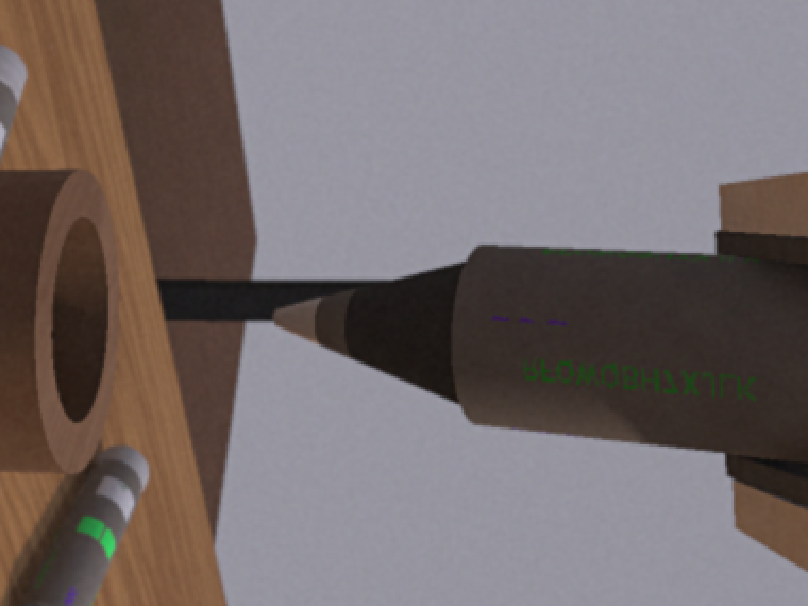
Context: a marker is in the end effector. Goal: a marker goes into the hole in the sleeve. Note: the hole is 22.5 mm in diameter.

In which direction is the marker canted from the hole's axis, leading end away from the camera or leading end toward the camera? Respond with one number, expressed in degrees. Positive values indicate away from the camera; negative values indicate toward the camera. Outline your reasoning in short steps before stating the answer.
If it were straight, the marker would be seen about 83° from end-on
It's seen about 63° from end-on
Its back end leans 83 - 63 = 20° toward the camera, so its leading end points away from the camera
Answer: 20
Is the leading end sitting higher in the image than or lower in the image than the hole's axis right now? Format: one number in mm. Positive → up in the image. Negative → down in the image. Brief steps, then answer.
Leading end at (277, 318), hole at (82, 318)
Gap along the axis ≈ 22.2 mm
Pushed straight in, it lands at (75, 316)
Its miss has a component of 2.0 px up in the image
Scale that way ≈ 9.25 px/mm
Offset = 2.0 / 9.25 = 0.2 mm
Answer: 0.2
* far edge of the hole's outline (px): (108, 318)
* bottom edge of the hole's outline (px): (78, 422)
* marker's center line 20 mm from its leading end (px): (457, 331)
